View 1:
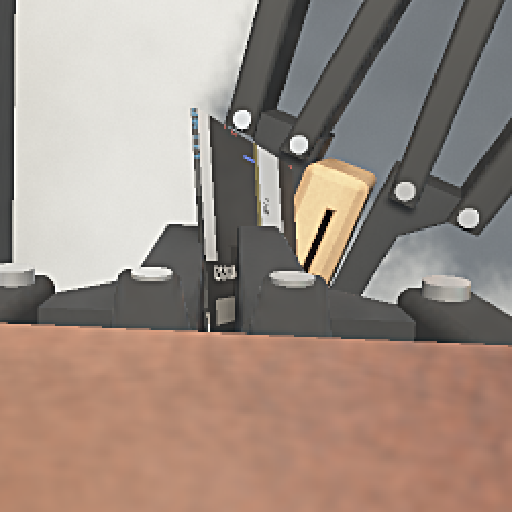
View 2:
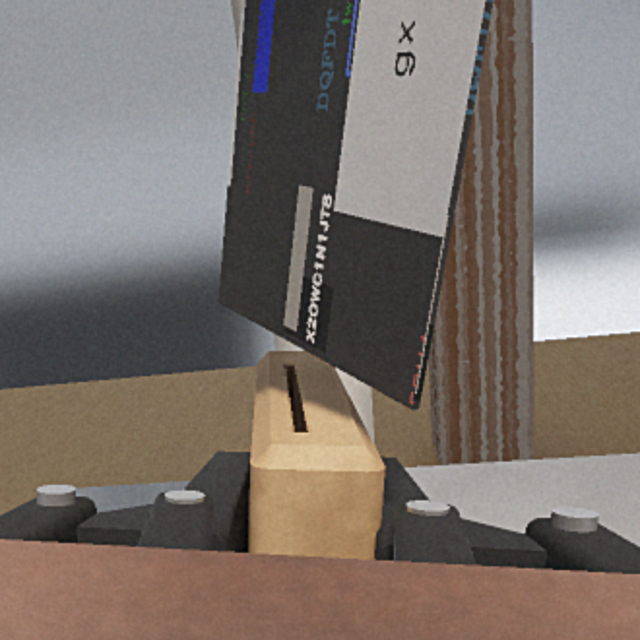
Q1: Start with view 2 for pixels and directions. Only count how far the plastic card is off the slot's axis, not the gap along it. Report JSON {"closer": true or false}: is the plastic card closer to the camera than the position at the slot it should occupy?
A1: {"closer": true}
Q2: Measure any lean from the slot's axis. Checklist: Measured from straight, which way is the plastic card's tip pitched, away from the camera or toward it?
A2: The tip is pitched 7° away from the camera.
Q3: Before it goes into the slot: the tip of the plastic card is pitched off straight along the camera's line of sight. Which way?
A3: Away from the lens
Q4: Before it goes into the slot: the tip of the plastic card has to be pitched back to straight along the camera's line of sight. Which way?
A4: Toward the lens
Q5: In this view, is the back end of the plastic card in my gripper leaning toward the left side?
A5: No
